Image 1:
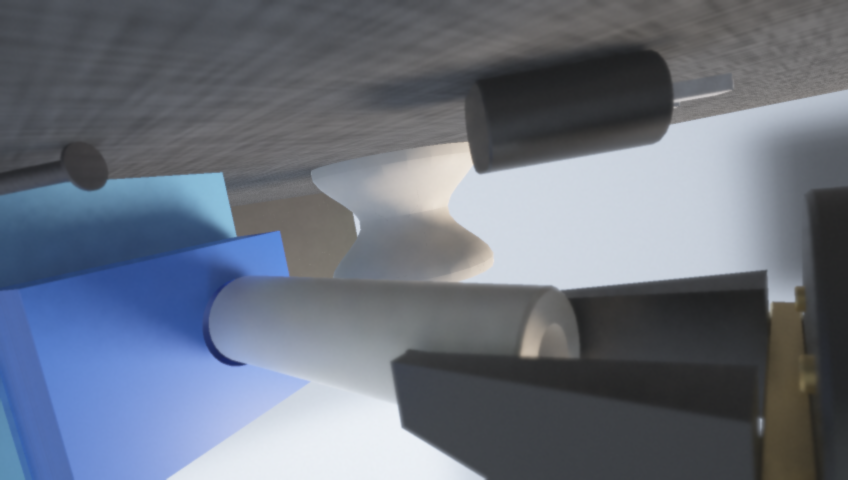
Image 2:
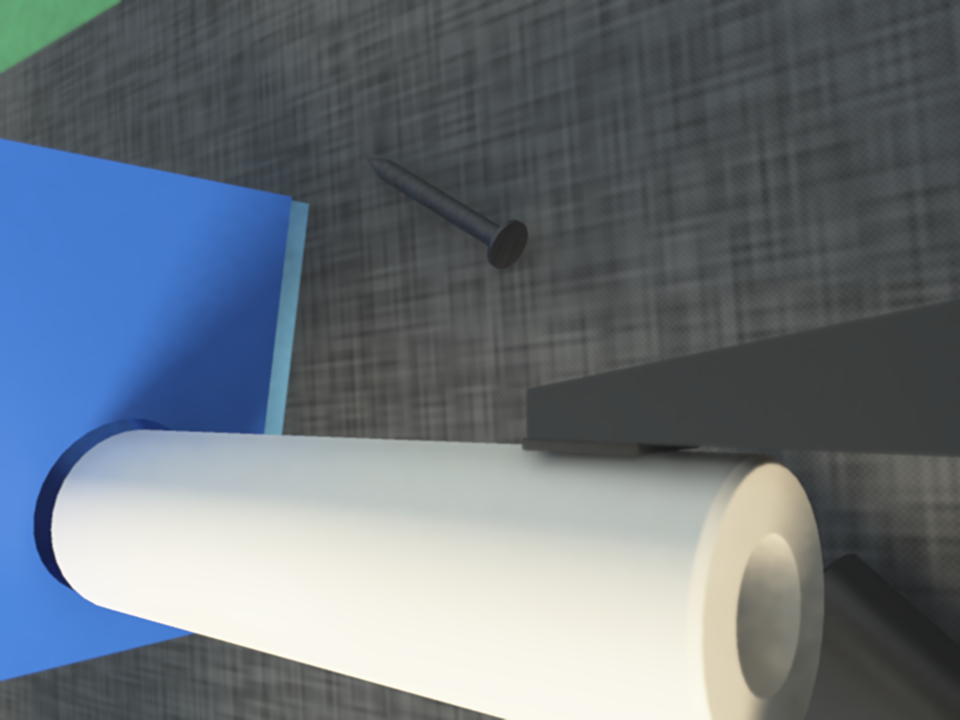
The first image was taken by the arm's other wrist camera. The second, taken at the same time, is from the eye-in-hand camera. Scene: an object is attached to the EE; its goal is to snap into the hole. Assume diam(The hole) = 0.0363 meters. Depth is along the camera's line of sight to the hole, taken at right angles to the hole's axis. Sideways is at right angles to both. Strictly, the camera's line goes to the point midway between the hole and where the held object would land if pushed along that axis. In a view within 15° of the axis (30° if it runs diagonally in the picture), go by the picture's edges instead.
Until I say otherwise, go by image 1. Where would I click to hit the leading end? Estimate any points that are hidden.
x=251, y=317
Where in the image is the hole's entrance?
x=241, y=321
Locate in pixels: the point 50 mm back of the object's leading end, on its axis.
x=328, y=329
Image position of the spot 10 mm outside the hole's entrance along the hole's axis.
x=258, y=321
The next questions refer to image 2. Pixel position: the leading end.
x=139, y=518
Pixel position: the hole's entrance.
x=122, y=506
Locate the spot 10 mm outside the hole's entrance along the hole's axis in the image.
x=150, y=519
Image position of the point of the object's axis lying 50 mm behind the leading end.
x=301, y=543
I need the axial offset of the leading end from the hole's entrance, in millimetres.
4.6 mm
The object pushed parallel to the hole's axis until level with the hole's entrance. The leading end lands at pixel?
x=127, y=512
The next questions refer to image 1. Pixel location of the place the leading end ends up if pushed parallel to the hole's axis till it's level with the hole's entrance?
x=244, y=318
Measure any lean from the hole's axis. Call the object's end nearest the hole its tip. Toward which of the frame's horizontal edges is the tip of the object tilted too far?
Toward the top edge
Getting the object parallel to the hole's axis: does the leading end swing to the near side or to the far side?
Near side
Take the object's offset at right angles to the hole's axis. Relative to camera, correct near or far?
Near
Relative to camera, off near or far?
Far
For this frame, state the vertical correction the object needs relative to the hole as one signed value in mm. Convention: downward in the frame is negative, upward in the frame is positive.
-1.6 mm
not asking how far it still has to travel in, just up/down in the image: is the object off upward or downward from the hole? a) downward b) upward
b
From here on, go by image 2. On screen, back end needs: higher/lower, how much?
Lower, 9°
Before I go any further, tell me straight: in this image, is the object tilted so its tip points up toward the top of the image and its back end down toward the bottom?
No
